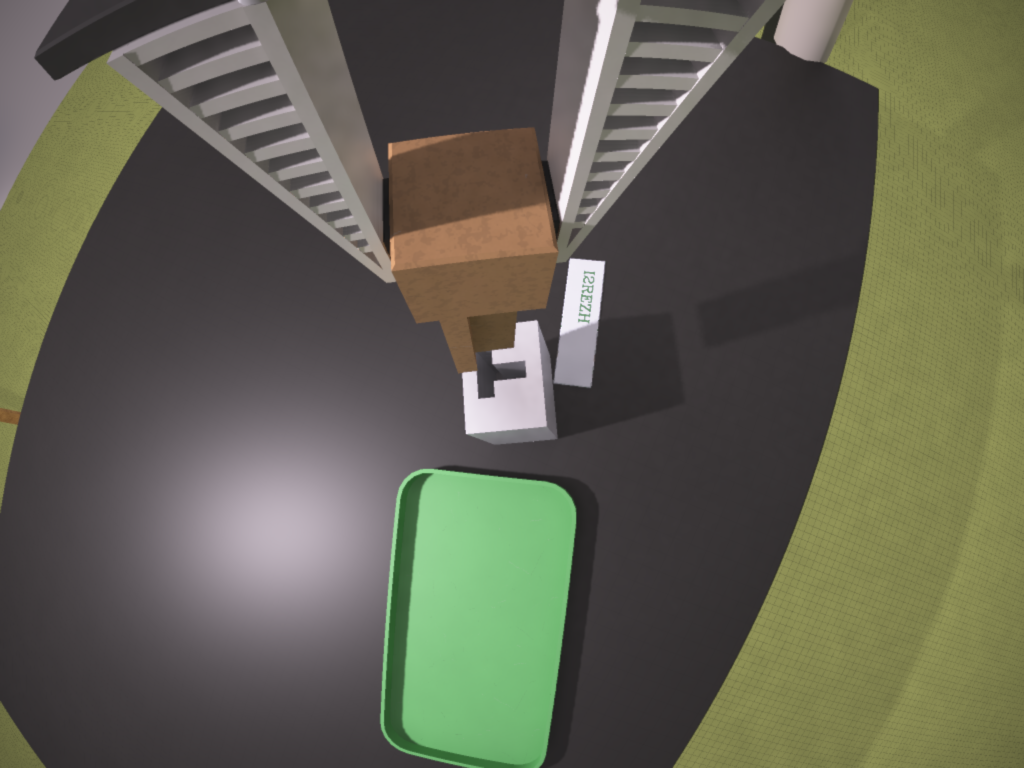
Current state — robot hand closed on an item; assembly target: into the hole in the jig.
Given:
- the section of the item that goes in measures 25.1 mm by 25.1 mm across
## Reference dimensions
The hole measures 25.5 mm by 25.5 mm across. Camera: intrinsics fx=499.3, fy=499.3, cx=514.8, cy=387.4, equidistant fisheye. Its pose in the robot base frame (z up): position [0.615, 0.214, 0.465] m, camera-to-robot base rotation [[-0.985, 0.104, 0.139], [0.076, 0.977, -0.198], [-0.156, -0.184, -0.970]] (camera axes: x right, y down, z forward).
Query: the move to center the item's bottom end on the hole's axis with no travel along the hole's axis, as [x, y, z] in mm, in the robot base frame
[0.2, 4.5, 0.0]
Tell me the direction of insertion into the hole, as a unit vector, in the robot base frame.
[0.00, 0.00, -1.00]
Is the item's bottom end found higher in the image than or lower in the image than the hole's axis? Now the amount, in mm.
higher, 4.5 mm
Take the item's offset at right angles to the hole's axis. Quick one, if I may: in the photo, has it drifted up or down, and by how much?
Up, 4.5 mm
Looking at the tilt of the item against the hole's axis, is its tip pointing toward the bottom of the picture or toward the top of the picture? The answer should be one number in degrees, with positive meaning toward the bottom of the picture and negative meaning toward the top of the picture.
1.2
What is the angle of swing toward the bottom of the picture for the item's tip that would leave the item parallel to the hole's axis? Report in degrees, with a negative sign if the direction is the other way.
-1.2
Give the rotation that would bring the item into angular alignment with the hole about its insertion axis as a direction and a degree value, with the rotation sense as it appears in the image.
clockwise 3.0 deg
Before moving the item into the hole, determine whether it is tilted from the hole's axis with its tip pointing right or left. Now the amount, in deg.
left, 10.4°
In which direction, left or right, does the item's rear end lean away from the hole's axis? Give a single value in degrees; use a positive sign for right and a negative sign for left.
10.4
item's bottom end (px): [484, 341]
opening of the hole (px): [501, 371]
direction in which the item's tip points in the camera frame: [-0.03, 0.21, 0.98]
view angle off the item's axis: 17.4°
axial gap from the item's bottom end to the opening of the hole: 39.5 mm
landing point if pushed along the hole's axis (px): [500, 363]
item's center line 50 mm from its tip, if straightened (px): [452, 302]
